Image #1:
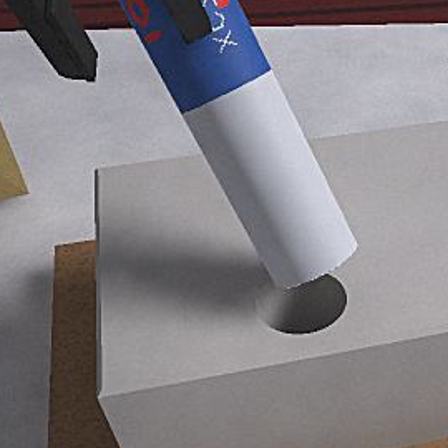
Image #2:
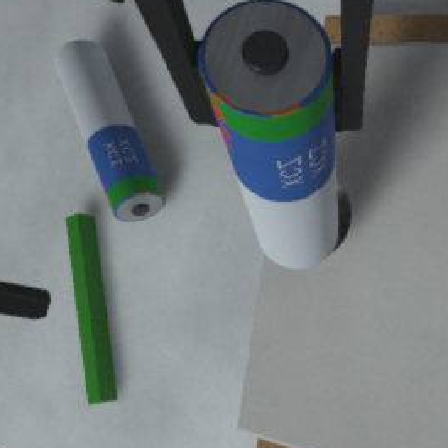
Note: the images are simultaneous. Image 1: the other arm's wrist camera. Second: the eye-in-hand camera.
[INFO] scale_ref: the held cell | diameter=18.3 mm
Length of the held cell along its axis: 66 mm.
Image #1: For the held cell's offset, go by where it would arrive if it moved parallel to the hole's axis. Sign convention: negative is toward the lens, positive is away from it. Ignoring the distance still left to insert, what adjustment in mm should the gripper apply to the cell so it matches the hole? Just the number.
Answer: -1
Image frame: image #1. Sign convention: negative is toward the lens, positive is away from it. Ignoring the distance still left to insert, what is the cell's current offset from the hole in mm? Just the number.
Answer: 1
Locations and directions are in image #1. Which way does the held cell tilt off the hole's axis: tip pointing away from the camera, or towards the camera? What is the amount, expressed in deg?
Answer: Towards, 26.6°
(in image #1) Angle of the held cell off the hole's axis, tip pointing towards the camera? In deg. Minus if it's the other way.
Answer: 26.6
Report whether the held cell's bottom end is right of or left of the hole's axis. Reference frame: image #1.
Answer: Right
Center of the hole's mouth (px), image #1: (301, 300)
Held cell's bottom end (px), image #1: (316, 265)
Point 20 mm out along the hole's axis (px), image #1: (292, 225)
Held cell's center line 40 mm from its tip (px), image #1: (217, 73)
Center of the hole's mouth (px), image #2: (317, 218)
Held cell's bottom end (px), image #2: (298, 230)
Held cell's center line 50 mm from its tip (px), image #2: (276, 113)
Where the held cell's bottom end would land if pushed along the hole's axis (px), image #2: (317, 235)
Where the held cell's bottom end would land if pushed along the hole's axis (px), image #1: (319, 293)
